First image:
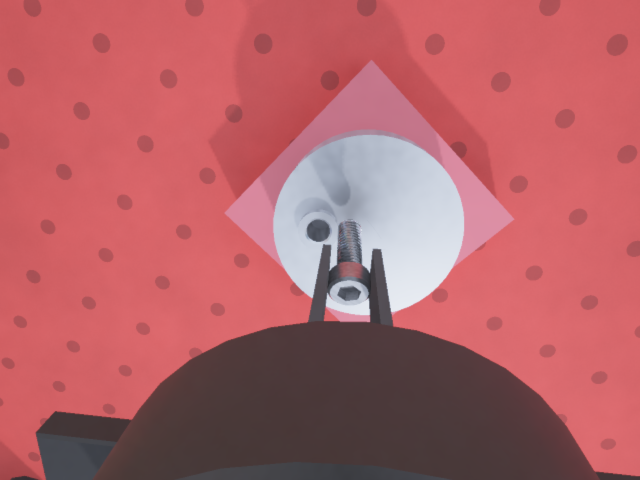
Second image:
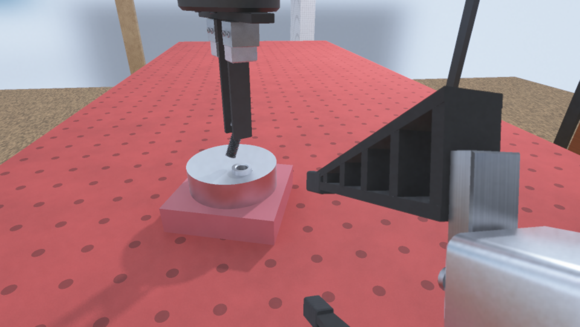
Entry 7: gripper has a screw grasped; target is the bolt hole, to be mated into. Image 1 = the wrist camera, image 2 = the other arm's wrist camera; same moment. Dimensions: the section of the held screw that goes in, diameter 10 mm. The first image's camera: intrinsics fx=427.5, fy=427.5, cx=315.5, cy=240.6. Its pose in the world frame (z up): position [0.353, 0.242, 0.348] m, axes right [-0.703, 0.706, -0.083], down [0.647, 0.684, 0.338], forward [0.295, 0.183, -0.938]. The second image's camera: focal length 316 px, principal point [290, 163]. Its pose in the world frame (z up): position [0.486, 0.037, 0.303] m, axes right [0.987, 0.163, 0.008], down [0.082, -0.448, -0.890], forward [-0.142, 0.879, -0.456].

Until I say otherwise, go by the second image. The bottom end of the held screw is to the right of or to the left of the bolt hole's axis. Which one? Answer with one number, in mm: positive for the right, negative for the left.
-9.3
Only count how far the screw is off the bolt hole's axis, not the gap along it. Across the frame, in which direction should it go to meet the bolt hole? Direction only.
right
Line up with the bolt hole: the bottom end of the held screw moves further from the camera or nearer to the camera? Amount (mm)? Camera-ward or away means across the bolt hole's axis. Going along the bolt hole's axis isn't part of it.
nearer, 10.7 mm
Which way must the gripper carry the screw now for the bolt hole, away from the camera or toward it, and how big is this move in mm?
Toward the camera, 10.7 mm.
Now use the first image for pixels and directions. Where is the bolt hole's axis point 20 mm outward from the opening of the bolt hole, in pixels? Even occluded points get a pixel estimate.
[314, 247]
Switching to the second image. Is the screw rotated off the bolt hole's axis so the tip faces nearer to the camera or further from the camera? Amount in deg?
nearer, 11°
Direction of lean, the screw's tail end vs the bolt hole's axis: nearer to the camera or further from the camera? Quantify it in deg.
further, 11°
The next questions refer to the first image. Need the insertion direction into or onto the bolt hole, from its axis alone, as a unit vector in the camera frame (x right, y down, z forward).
[0.08, -0.34, 0.94]
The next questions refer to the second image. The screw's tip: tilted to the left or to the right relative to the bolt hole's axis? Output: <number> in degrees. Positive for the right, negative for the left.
-20
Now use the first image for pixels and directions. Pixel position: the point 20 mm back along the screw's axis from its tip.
[349, 262]
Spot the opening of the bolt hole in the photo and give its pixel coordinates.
[318, 231]
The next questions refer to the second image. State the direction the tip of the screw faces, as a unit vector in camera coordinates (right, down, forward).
[-0.31, 0.93, 0.21]
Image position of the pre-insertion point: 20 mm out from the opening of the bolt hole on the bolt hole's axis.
[240, 146]
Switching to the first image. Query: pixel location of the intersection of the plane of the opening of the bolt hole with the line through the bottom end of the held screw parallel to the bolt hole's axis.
[349, 223]
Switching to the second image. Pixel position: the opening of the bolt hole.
[241, 167]
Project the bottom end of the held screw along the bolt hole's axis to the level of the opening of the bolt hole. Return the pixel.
[230, 162]
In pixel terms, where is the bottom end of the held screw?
[230, 156]
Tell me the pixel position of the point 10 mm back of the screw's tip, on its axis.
[233, 146]
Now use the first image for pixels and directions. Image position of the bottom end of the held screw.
[349, 227]
